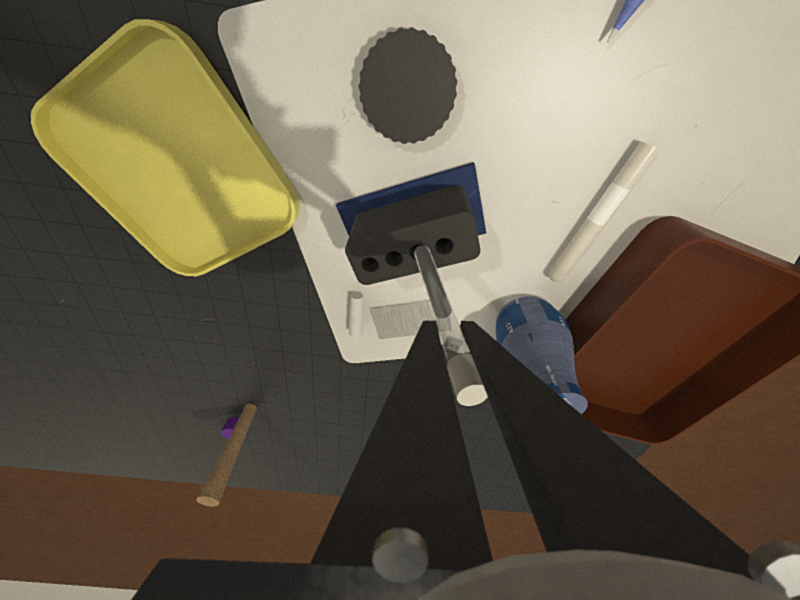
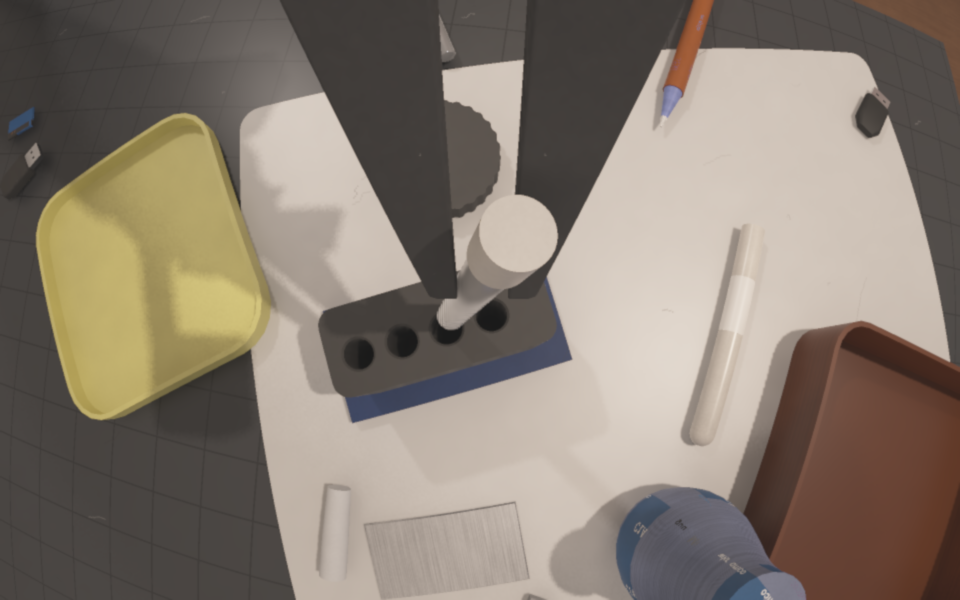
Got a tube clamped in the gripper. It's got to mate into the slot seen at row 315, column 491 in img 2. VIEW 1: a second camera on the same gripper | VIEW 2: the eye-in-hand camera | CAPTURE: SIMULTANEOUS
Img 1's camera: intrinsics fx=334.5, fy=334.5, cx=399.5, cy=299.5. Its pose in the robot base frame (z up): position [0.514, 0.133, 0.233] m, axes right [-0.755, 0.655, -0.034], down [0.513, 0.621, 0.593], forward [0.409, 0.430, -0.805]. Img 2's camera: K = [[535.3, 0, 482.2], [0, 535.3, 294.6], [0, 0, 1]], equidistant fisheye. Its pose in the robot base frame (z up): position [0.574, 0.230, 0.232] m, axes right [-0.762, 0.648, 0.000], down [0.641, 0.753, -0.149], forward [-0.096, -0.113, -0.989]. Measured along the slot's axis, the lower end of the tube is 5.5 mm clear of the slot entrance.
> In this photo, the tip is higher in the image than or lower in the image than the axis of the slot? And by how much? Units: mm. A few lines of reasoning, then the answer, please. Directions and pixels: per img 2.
Tip at (451, 315), slot at (491, 315)
Gap along the axis ≈ 5.5 mm
Pushed straight in, it lands at (451, 317)
Its miss has a component of 2.3 px down in the image
Scale that way ≈ 2.96 px/mm
Offset = 2.3 / 2.96 = 0.8 mm
Answer: 0.8 mm lower
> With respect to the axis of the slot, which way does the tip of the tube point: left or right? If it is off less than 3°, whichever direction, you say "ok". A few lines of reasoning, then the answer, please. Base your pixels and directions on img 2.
Tip at (451, 315)
50 mm back along its center line: (470, 292)
If it were straight, that would be at (438, 292)
The difference has a component of 31.8 px right
At about 4.28 px/mm, that's 31.8 / 4.28 = 7.4 mm
Its tail end leans asin(7.4 / 50) = 9° that way, so its tip points left
Answer: Left
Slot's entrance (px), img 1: (444, 246)
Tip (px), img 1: (421, 252)
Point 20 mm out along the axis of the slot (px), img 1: (446, 263)
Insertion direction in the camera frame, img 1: [0.03, -0.59, 0.80]
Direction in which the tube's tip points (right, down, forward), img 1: [-0.12, -0.59, 0.80]
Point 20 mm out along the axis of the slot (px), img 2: (492, 307)
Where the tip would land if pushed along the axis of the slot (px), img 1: (421, 247)
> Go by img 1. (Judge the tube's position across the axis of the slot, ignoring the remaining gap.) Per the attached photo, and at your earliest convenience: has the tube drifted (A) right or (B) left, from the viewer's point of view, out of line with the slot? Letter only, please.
B
